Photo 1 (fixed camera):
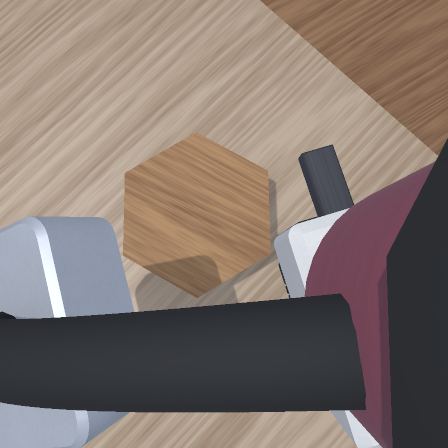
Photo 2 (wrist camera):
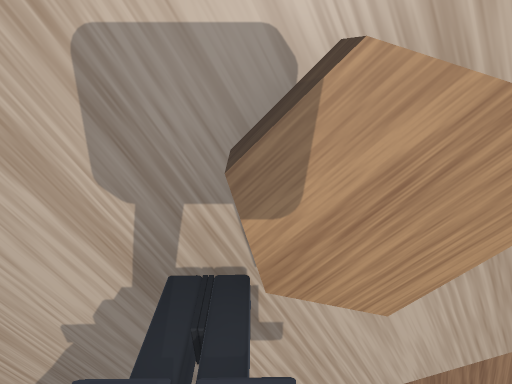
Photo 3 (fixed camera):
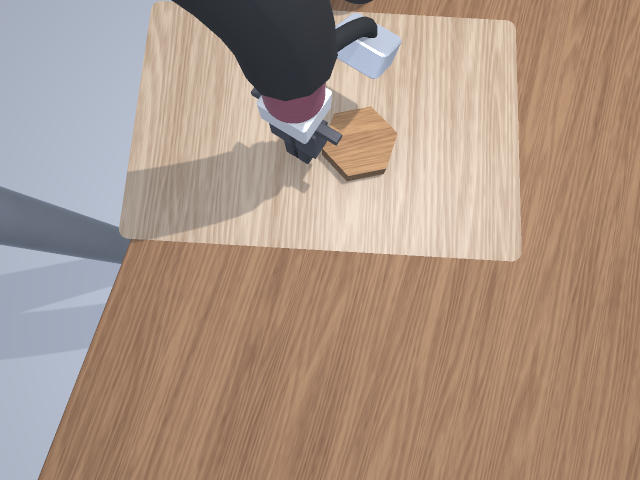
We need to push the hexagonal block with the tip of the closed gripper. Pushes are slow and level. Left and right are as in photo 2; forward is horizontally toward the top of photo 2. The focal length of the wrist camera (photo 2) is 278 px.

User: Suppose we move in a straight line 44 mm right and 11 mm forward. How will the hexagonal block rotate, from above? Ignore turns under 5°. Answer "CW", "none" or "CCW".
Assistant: CCW

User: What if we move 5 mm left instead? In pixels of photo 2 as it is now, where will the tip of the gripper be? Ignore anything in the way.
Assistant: (196, 291)

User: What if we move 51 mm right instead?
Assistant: (353, 290)
